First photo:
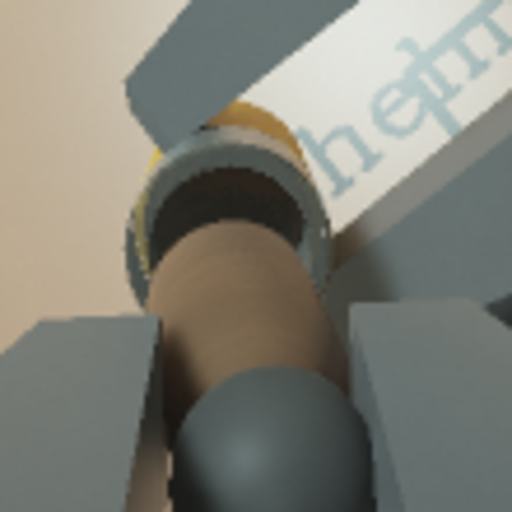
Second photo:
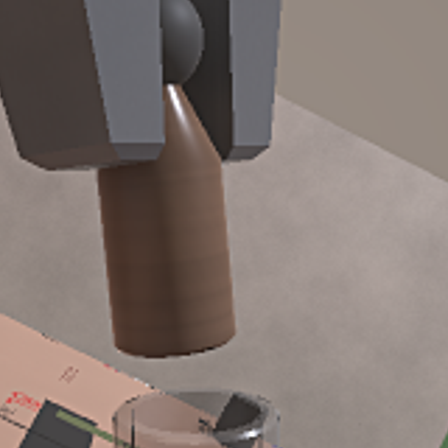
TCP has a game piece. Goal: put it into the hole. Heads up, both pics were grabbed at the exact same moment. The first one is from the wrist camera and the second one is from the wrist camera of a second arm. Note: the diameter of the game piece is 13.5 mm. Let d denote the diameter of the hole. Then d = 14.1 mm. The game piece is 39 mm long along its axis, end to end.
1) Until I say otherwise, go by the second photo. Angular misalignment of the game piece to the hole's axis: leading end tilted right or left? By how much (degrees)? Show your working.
Leading end at (175, 341)
10 mm back along its center line: (167, 251)
If it were straight, that would be at (175, 250)
The difference has a component of 8.0 px left
At about 9.18 px/mm, that's 8.0 / 9.18 = 0.9 mm
Its rear end leans asin(0.9 / 10) = 5° that way, so its leading end points right
Answer: 5 deg right
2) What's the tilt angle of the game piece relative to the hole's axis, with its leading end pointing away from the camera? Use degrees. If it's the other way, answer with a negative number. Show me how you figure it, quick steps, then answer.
If it were straight, the game piece would be seen about 77° from end-on
It's seen about 75° from end-on
Its rear end leans 77 - 75 = 2° closer to the camera, so its leading end points farther from the camera
Answer: 2
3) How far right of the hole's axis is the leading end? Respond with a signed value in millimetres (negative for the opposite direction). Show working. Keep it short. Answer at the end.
Leading end at (175, 341), hole at (196, 410)
Gap along the axis ≈ 7.3 mm
Pushed straight in, it lands at (176, 406)
Its miss has a component of 20.3 px left
Scale that way ≈ 9.13 px/mm
Offset = 20.3 / 9.13 = 2.2 mm
Answer: -2.2
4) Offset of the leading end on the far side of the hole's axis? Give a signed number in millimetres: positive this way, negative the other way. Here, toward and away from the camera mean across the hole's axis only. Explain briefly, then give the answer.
Leading end at (175, 341), hole at (196, 410)
Gap along the axis ≈ 7.3 mm
Pushed straight in, it lands at (176, 406)
Its miss has a component of 4.8 px farther from the camera
Scale that way ≈ 2.89 px/mm
Offset = 4.8 / 2.89 = 1.7 mm
Answer: 1.7
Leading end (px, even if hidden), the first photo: (230, 303)
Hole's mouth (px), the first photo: (229, 249)
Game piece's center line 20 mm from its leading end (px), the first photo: (253, 395)
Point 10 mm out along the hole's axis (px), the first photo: (229, 276)
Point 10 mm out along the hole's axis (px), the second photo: (196, 319)
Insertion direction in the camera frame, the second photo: [0.00, 1.00, 0.06]
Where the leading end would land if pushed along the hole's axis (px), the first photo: (230, 282)
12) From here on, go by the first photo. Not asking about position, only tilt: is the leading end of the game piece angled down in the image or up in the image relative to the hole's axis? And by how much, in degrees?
3 deg up
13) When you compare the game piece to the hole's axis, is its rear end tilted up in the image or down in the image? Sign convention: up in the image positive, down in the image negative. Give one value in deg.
-3
